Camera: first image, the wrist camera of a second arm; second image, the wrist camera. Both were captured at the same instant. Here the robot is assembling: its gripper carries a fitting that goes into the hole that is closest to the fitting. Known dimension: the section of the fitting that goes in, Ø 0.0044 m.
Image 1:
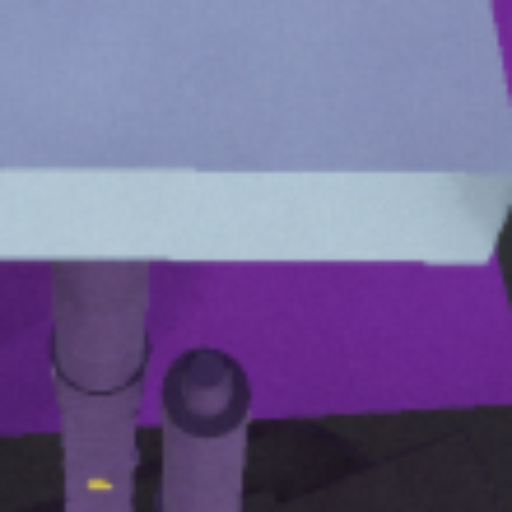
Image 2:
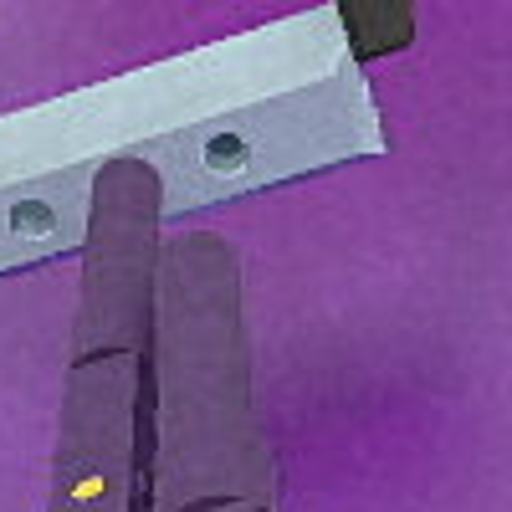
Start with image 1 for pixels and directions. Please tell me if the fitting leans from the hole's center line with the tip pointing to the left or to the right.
left
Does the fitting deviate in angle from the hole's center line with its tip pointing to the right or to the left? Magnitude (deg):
left, 2°
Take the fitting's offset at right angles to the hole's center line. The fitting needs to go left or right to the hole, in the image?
Right
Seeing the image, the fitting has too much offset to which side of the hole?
The left
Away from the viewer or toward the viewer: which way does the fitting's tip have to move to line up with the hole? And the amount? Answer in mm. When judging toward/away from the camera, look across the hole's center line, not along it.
away, 4 mm
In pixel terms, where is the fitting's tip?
[207, 371]
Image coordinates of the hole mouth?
[252, 183]
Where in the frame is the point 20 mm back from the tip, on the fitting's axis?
[203, 446]
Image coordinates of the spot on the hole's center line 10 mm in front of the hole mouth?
[243, 240]
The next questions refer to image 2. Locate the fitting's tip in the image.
[194, 243]
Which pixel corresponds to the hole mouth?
[225, 155]
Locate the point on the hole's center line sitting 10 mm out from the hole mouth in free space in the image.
[227, 193]
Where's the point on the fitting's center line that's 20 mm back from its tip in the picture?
[202, 349]
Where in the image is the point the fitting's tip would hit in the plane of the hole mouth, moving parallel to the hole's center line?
[194, 130]
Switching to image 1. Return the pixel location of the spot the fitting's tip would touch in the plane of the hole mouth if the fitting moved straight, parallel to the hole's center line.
[225, 232]
